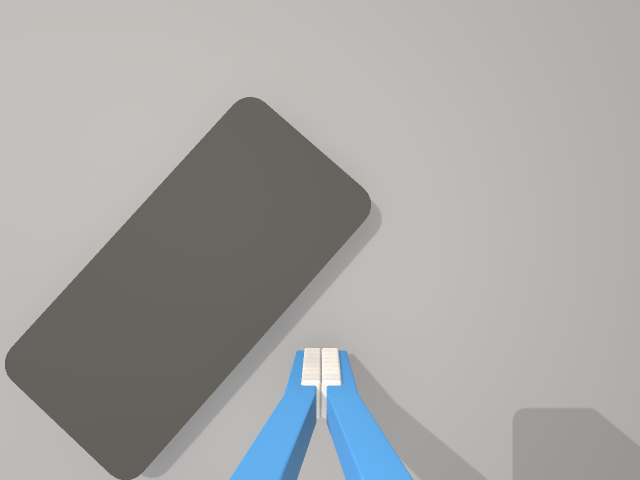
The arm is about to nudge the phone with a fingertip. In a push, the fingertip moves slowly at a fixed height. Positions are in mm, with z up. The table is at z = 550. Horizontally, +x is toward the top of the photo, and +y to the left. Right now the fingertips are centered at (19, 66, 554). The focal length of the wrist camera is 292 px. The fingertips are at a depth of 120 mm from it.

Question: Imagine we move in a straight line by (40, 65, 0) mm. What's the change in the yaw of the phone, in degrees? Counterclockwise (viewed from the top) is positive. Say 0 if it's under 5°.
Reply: 0
